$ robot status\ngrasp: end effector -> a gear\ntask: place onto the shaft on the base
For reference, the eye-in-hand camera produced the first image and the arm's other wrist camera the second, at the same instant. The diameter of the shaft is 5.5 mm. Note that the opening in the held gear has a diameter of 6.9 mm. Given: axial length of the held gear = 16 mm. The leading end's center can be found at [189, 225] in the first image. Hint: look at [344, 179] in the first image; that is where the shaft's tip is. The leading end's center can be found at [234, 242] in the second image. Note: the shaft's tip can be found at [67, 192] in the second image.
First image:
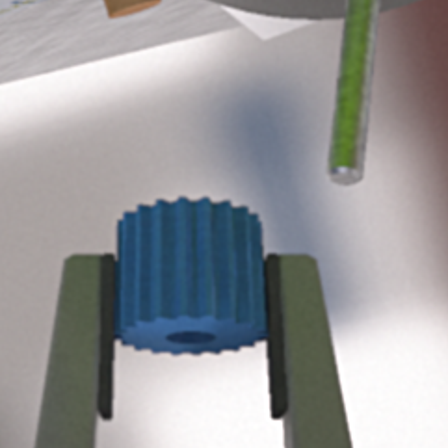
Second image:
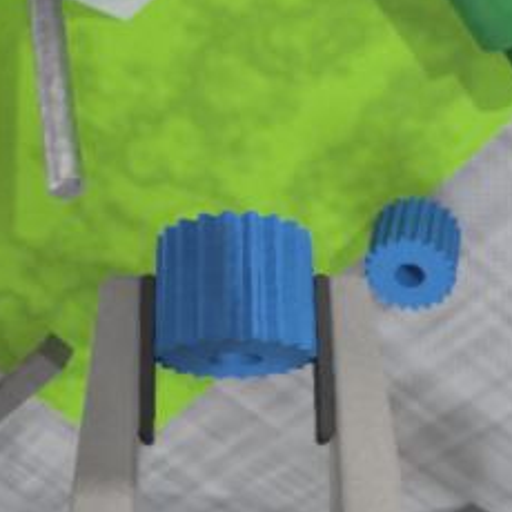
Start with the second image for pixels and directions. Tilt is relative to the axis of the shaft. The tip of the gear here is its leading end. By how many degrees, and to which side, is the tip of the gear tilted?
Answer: 10.5° to the right
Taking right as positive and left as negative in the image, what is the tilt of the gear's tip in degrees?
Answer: 10.5°
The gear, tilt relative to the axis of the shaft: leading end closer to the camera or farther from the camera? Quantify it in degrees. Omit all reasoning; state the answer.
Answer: 1.4° closer
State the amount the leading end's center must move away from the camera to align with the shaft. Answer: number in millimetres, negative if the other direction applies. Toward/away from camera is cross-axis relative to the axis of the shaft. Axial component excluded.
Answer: -0.7
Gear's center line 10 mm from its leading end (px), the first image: [190, 292]
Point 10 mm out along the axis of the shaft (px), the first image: [337, 242]
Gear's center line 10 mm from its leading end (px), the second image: [235, 313]
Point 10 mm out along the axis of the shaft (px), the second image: [76, 257]
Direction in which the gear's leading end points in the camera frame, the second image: [0.00, -0.90, 0.43]
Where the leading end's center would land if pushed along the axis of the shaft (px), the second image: [218, 168]
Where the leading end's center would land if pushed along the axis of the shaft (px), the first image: [202, 154]
